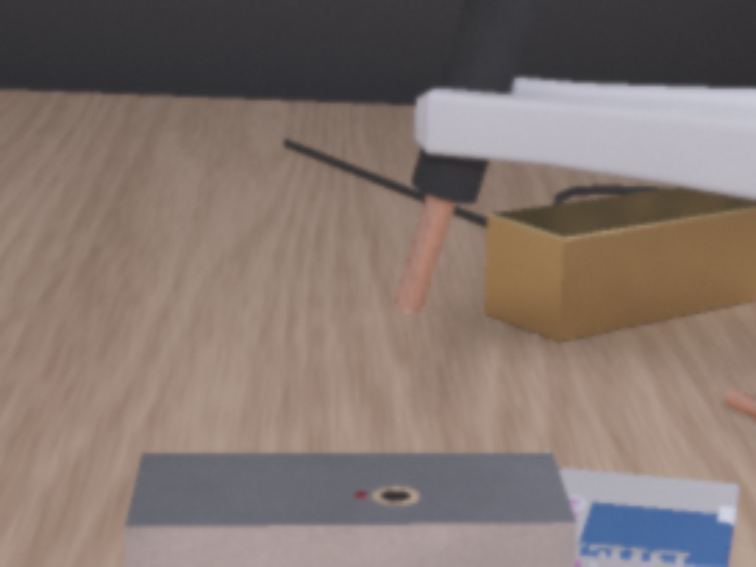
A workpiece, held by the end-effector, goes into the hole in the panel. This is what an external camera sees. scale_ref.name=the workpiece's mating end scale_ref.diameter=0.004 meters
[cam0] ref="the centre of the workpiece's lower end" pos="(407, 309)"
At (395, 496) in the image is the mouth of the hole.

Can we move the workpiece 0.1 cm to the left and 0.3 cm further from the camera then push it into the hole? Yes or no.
No. Swing the workpiece's top 14 deg to the left and 4 deg further from the camera, pivoting on its lower end. Then make that move, and guide it straight in.
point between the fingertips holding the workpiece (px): (432, 110)
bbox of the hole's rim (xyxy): [380, 490, 411, 501]
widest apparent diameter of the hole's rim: 31 px
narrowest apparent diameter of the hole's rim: 12 px
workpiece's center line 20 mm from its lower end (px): (447, 177)
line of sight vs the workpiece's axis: 70 deg
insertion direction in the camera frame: [-0.07, 0.95, 0.32]
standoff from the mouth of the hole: 2.9 cm
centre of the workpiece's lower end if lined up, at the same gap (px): (400, 304)
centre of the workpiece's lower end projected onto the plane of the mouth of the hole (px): (403, 502)
